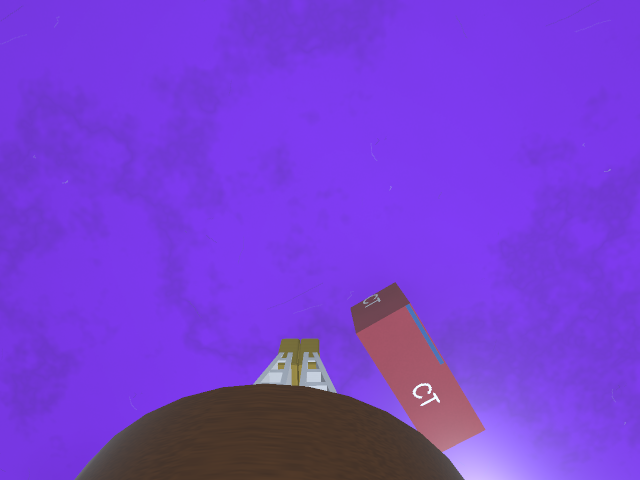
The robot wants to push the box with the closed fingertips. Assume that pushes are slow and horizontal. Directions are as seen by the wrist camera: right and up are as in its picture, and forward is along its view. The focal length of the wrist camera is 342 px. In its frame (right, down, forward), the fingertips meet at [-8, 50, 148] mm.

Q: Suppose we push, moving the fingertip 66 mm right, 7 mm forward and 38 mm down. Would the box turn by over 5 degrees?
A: Yes.

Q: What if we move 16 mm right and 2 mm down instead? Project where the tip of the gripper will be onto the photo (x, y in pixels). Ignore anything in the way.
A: [338, 359]

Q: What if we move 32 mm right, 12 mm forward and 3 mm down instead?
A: [370, 353]
